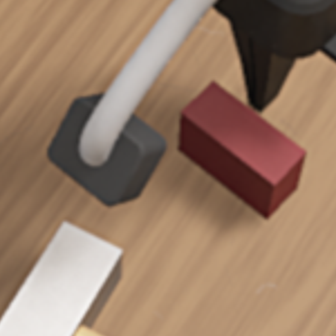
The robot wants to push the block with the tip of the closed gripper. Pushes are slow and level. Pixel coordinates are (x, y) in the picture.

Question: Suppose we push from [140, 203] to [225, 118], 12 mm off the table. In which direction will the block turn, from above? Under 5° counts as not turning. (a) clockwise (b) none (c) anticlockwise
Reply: a
